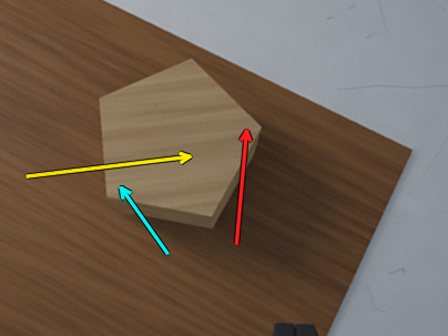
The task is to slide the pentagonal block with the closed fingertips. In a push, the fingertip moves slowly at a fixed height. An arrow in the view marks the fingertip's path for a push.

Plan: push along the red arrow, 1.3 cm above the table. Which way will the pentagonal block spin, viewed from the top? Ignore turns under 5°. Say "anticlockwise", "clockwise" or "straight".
anticlockwise
